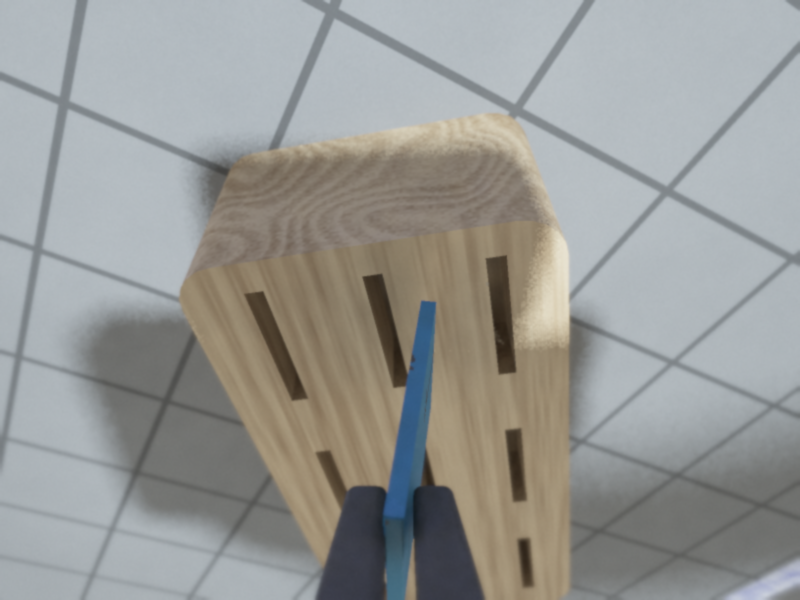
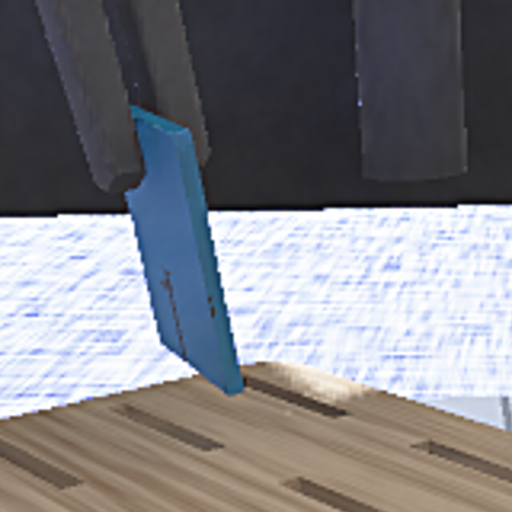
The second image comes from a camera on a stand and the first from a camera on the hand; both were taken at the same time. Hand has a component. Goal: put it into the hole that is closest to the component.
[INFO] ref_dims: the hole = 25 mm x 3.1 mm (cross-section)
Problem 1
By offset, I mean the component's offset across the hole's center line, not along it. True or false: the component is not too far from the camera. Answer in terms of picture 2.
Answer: False
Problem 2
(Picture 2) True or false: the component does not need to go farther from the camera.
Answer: True
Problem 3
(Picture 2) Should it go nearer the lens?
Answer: Yes
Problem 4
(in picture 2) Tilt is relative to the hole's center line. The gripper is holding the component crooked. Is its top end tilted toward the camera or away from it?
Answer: toward
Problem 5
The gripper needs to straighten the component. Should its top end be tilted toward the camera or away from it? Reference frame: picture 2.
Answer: away
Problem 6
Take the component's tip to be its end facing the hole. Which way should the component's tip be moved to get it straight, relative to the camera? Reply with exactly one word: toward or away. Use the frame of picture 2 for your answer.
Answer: toward
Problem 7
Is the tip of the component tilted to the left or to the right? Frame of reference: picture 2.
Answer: The tip is tilted to the right.
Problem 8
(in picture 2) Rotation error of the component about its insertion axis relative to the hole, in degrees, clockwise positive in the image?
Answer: +10
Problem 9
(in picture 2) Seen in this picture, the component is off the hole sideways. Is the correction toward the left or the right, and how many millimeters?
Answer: Toward the left, 5.1 mm
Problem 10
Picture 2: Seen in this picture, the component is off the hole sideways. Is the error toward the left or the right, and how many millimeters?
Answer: Toward the right, 5.1 mm
